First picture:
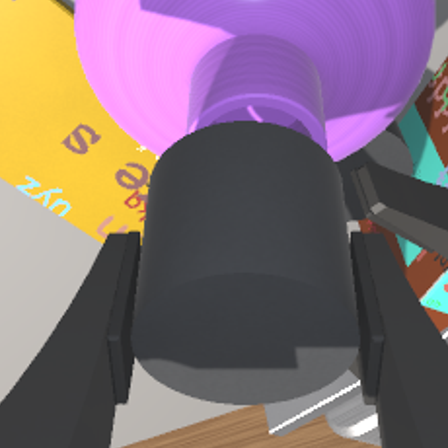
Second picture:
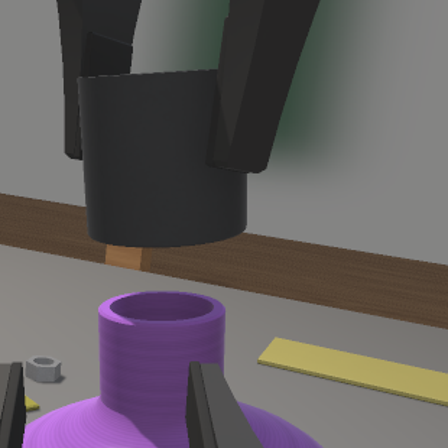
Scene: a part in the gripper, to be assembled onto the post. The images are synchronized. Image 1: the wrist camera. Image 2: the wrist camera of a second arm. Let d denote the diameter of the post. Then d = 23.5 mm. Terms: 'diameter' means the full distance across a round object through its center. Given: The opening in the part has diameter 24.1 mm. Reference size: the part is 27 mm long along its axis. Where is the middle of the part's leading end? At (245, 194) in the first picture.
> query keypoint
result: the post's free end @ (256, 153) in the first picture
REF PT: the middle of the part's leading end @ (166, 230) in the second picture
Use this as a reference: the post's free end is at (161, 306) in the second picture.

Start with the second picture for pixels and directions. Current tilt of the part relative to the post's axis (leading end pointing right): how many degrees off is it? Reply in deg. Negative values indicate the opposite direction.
+2
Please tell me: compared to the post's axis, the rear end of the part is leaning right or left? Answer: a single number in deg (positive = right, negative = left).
-2
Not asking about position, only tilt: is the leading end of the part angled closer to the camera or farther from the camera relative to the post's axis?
Farther
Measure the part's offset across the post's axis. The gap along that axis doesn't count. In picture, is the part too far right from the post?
Yes
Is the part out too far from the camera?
Yes
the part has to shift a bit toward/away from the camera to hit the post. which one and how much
toward, 3.6 mm
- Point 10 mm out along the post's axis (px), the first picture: (256, 194)
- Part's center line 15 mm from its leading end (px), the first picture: (245, 271)
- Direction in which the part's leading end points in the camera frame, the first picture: [0.01, -0.72, 0.69]
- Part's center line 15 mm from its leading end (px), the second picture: (163, 145)
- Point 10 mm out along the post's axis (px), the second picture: (161, 252)
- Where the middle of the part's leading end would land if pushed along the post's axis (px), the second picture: (165, 300)
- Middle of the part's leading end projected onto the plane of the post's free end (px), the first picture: (245, 138)
